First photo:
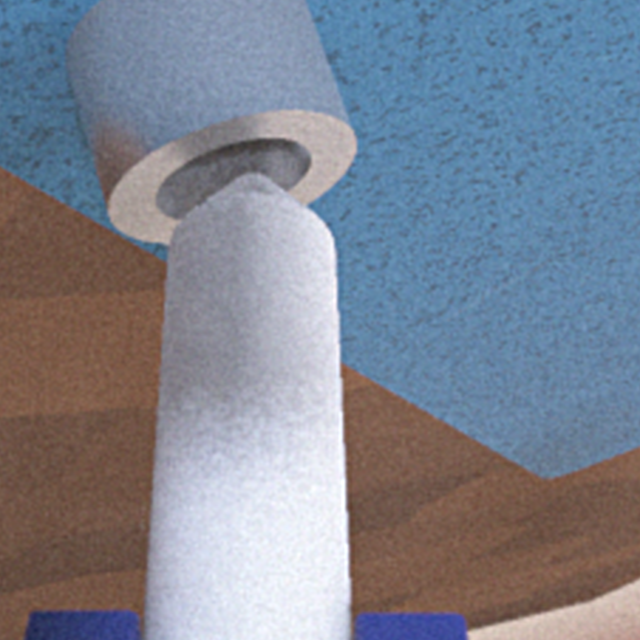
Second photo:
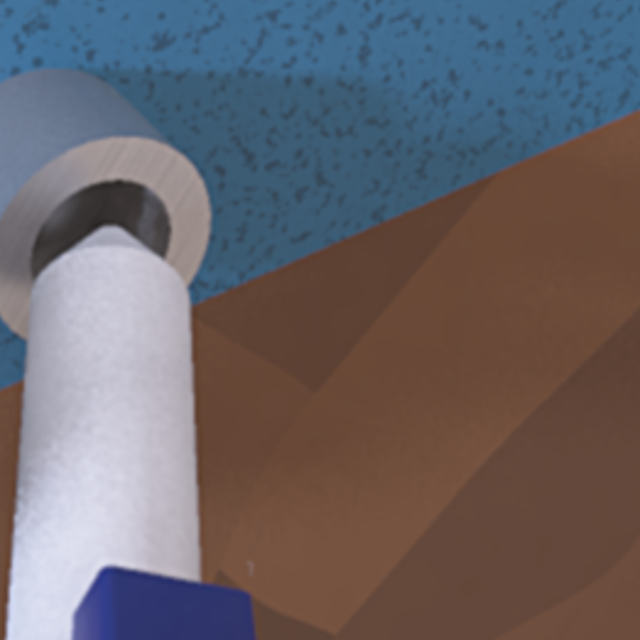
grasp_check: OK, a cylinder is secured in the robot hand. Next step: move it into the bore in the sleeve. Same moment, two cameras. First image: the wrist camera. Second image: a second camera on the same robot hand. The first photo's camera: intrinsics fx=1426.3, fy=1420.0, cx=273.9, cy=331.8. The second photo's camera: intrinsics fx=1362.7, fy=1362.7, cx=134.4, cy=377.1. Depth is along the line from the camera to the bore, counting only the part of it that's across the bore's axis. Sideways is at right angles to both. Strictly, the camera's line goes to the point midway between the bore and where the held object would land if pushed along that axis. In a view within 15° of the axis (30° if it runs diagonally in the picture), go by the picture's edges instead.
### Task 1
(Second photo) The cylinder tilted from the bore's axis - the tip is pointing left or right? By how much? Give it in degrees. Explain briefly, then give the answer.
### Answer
Tip at (110, 239)
30 mm back along its center line: (107, 443)
If it were straight, that would be at (235, 385)
The difference has a component of 135.1 px left
At about 10.03 px/mm, that's 135.1 / 10.03 = 13.5 mm
Its tail end leans asin(13.5 / 30) = 27° that way, so its tip points right
Answer: right, 27°
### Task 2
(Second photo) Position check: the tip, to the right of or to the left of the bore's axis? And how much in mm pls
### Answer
right, 1.5 mm
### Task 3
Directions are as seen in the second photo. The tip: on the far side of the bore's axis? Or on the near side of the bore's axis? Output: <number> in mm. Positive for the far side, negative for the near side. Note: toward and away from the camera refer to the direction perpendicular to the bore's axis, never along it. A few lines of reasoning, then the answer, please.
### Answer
The second photo: tip at (110, 239), bore at (102, 248)
The first photo: tip at (252, 186), bore at (233, 181)
Let g be the gap along the axis, d the offset away from the second photo's camera, and s the offset to the right in the second photo
s ≈ 1.5 mm
In the second photo it looks -0.2 mm out along the axis: 0.63 g + 0.77 d - 0.01 s = -0.2
In the first photo it looks 1.2 mm out along the axis: 0.9 g + 0.27 d + 0.34 s = 1.2
Solving: g = 1.1 mm, d = -1.1 mm
Answer: -1.1
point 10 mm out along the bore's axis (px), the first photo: (260, 261)
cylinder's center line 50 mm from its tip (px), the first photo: (247, 578)
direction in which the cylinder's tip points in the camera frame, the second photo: [0.00, -0.75, 0.66]
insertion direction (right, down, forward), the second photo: [-0.43, -0.56, 0.71]
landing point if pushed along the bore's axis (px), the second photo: (107, 234)
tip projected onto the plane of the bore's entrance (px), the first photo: (249, 178)
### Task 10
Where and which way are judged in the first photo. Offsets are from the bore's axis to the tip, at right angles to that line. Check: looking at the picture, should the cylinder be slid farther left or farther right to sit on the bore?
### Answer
Farther left
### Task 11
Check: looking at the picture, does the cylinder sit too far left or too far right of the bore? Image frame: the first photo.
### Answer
Too far right
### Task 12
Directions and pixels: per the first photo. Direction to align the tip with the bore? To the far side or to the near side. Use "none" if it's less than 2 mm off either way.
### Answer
none
